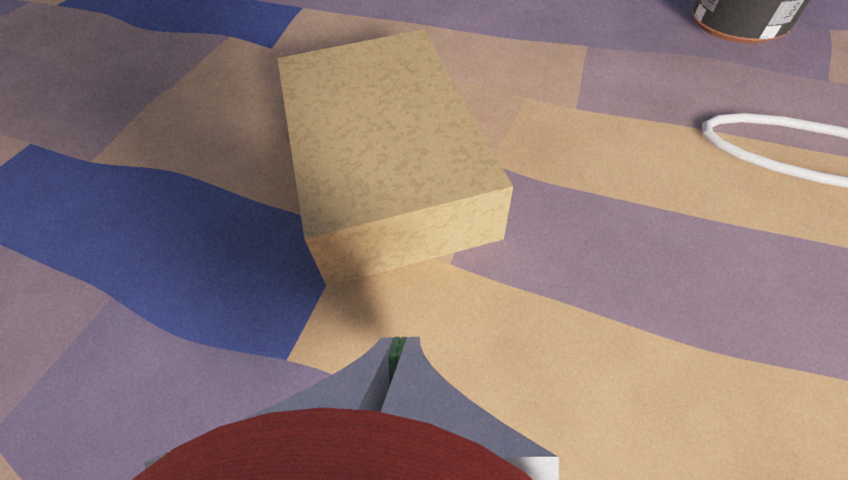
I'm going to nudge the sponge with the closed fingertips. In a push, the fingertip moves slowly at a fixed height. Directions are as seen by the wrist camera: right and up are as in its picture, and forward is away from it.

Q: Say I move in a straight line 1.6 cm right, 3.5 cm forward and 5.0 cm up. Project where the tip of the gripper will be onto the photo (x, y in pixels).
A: (451, 201)

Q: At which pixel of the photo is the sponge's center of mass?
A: (381, 141)

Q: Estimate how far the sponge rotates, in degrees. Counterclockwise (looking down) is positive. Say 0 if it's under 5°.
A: 9

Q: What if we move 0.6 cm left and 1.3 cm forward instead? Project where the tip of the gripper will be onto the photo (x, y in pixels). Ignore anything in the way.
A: (386, 352)

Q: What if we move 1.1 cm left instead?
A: (365, 364)
